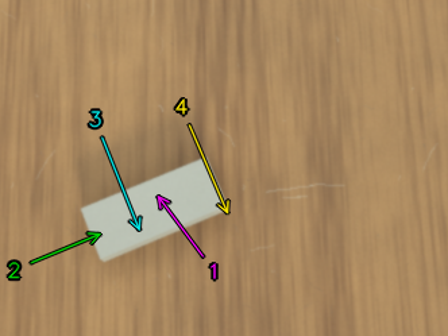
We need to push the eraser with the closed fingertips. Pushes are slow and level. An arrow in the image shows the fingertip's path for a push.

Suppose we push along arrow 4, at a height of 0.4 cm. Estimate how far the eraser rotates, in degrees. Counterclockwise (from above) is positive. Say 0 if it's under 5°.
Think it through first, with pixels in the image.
The push goes from (189, 124) to (227, 212).
In the image, it goes mostly down.
The center of mass is at (155, 209).
The push's line passes right of the center of mass.
Pushing down, right of the center of mass, turns it clockwise.
Answer: -42
